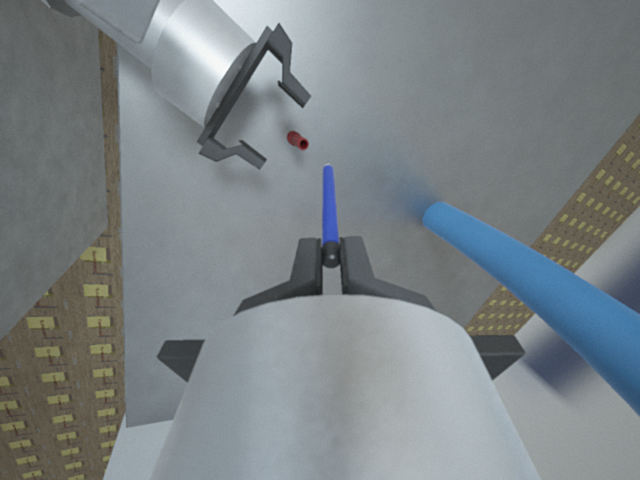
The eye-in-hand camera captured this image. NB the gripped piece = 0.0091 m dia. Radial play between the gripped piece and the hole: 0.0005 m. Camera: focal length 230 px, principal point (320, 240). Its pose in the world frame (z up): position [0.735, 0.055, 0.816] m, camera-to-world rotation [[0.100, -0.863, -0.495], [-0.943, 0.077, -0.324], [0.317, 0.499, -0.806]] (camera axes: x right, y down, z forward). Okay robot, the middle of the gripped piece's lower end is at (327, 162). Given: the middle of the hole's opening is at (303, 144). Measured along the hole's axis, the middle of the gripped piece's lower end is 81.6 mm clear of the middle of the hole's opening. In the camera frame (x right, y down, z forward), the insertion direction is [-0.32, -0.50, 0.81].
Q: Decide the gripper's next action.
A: Tilt the gripped piece's back end 19° to the right and 9° toward the top of the picture, pivoting on its leading end. Shift the gripped piece 2 mm toward the top of the picture. Then push it straight in.
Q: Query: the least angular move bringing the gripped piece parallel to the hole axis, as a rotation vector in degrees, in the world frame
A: [18, 11, 0]
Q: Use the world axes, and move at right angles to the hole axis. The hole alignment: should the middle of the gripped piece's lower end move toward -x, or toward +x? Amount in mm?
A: +x, 2 mm
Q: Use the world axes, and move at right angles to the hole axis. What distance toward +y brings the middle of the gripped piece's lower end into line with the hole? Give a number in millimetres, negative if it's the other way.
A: 0
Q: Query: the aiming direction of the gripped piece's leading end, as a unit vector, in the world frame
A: [0.19, -0.31, -0.93]
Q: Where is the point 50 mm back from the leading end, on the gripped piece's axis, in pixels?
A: (328, 190)
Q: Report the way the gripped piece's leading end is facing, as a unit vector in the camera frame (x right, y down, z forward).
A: [0.01, -0.65, 0.76]
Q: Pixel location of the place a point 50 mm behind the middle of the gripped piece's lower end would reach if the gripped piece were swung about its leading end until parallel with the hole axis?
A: (352, 178)
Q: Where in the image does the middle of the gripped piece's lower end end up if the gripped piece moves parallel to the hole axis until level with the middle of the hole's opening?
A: (303, 146)
